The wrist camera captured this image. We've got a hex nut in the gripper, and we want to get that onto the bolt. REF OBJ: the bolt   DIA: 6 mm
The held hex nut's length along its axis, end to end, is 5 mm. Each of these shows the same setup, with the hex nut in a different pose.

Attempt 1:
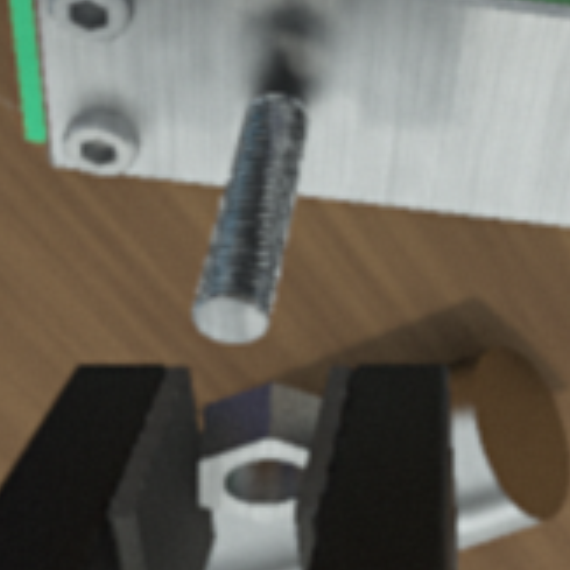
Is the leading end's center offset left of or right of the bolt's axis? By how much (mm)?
right, 4.6 mm
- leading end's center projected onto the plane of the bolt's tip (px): [285, 345]

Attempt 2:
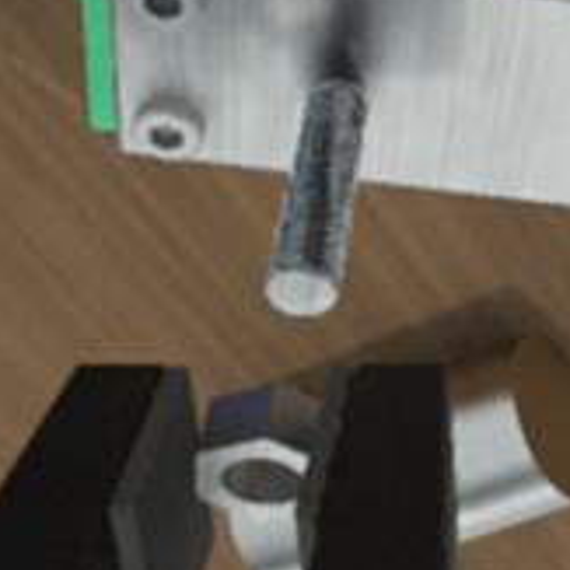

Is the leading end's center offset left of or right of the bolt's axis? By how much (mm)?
0.0 mm

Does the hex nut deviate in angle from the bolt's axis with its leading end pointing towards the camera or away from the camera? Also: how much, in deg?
0°
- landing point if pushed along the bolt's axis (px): [300, 294]

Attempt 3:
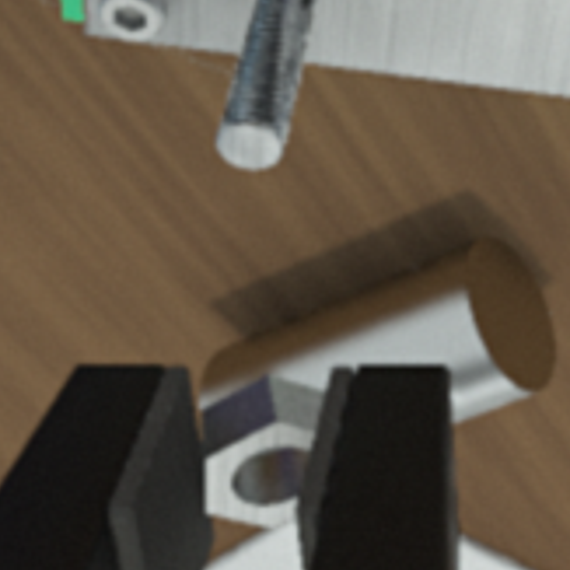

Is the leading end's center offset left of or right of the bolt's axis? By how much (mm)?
right, 6.3 mm

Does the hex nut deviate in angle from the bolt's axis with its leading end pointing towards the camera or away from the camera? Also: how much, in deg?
away, 12°
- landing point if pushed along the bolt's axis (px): [318, 164]

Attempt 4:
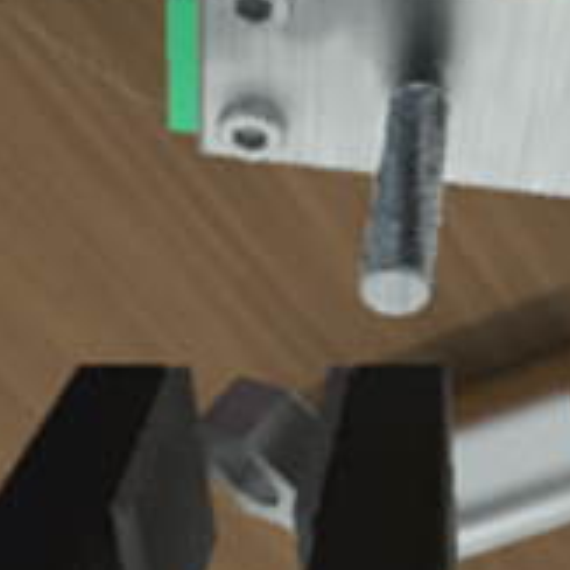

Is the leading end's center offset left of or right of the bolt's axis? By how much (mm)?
left, 6.3 mm
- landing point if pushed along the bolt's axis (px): [318, 282]

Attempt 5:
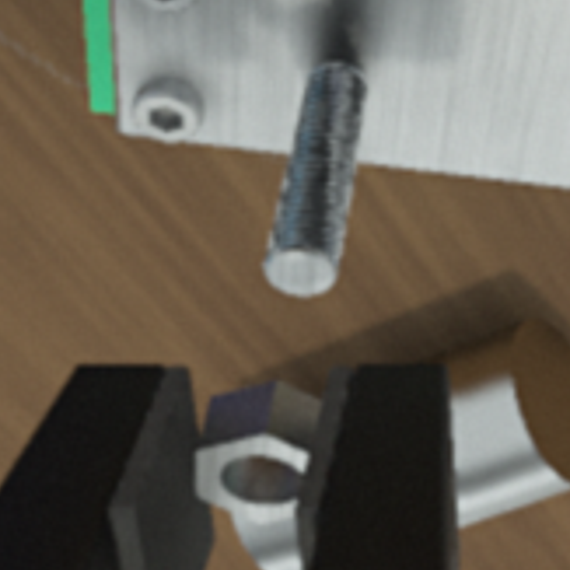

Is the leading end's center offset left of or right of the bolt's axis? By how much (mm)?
right, 0.4 mm

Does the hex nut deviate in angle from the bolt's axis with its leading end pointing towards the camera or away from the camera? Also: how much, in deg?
away, 2°
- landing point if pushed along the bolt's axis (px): [302, 283]

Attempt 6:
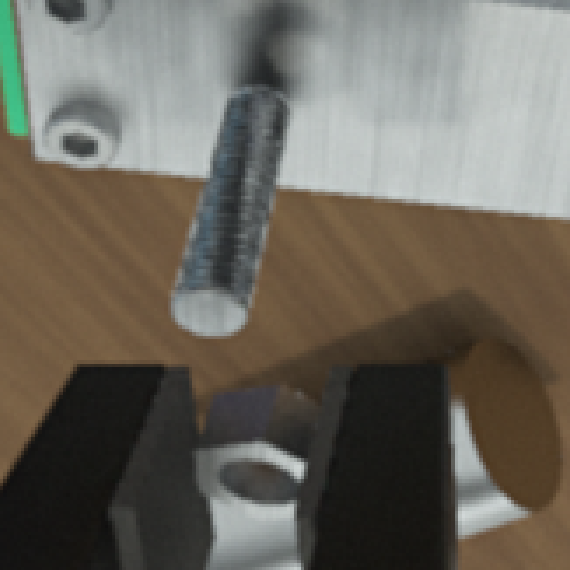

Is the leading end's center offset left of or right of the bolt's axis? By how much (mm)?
right, 6.9 mm

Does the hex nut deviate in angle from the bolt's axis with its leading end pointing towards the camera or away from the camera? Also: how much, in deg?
towards, 2°
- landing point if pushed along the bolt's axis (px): [294, 344]

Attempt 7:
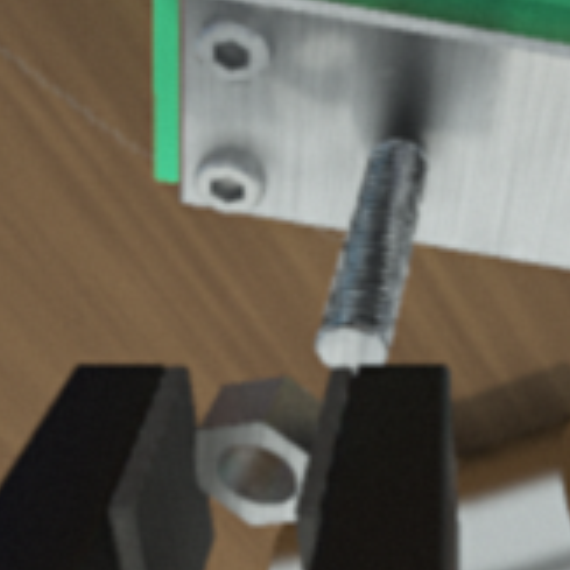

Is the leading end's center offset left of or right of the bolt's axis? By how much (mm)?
left, 3.6 mm

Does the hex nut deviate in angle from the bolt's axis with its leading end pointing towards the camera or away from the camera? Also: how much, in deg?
away, 5°
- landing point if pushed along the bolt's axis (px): [308, 336]
